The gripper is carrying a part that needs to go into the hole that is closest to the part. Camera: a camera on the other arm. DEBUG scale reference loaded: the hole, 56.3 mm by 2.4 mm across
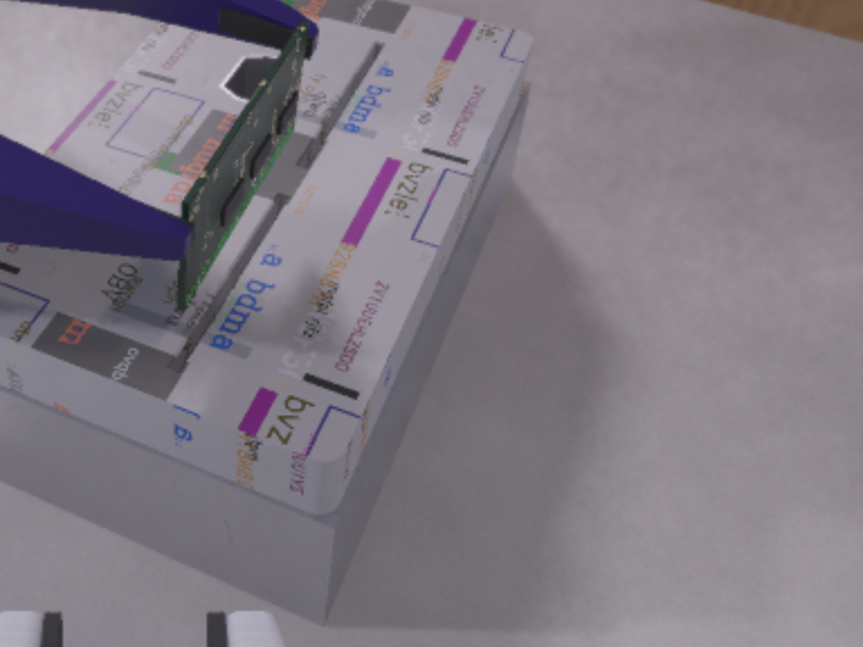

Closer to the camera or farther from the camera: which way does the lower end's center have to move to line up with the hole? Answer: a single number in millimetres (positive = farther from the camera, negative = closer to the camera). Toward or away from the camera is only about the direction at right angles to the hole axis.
-3.2
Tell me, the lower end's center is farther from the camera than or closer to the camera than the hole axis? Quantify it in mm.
Farther, 3.2 mm
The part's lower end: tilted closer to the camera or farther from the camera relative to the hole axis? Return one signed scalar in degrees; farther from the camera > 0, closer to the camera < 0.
+7
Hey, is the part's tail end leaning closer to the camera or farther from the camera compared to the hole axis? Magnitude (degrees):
Closer, 7°
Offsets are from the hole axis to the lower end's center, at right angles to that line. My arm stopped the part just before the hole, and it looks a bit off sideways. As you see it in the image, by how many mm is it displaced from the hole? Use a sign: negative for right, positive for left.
-1.0 mm
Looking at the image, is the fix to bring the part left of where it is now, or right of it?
The fix is to bring it left.
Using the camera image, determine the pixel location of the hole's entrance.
x=233, y=275
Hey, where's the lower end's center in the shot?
x=239, y=213
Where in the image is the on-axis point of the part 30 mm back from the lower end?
x=249, y=109
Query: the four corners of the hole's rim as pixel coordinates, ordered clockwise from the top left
x=278, y=194, x=288, y=197, x=179, y=371, x=169, y=366
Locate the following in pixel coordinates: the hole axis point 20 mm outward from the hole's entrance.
x=234, y=205
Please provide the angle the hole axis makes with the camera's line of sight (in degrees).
45°
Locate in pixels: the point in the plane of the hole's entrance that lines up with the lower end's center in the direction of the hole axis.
x=238, y=265
